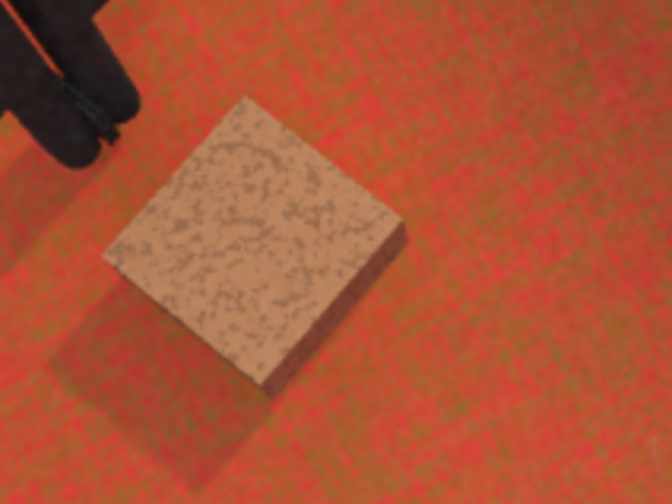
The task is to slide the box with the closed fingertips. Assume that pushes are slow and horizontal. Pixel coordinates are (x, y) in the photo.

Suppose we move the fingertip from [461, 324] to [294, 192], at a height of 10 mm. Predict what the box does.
It slides, and turns counterclockwise by about 30° (seen from above).
